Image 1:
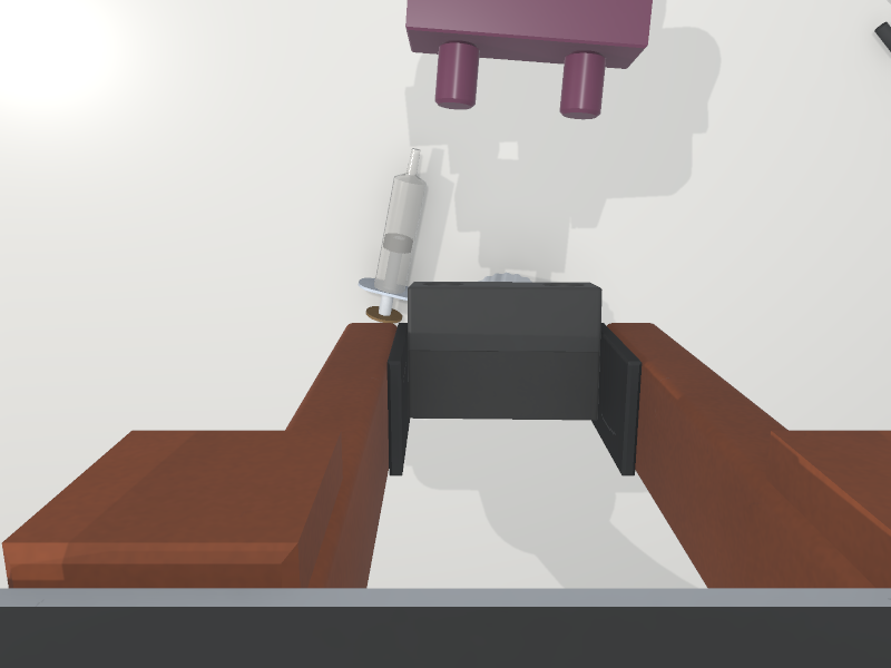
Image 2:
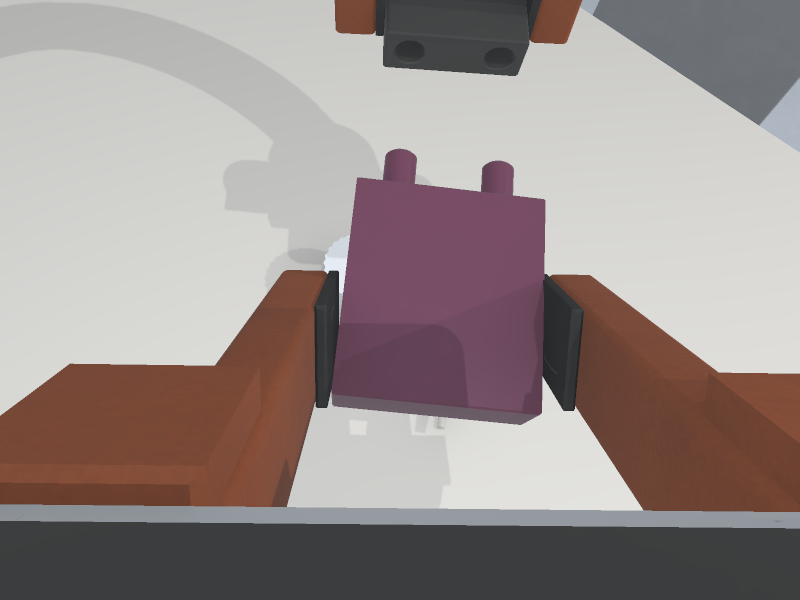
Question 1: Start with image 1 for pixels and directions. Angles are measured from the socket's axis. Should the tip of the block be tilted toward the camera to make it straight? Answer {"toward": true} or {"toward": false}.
{"toward": false}
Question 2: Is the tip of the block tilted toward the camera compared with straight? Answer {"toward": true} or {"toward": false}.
{"toward": true}
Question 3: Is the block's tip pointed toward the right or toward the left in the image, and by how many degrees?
Toward the left, 4.2°
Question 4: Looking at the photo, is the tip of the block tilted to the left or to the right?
To the left.
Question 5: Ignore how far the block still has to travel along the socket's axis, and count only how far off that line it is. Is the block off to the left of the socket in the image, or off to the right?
It's off to the right.
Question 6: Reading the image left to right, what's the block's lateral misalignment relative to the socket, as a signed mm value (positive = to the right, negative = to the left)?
+2.1 mm
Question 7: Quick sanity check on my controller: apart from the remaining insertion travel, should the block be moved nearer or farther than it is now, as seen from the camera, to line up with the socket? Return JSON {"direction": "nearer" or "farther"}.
{"direction": "farther"}
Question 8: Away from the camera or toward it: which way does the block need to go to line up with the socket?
away
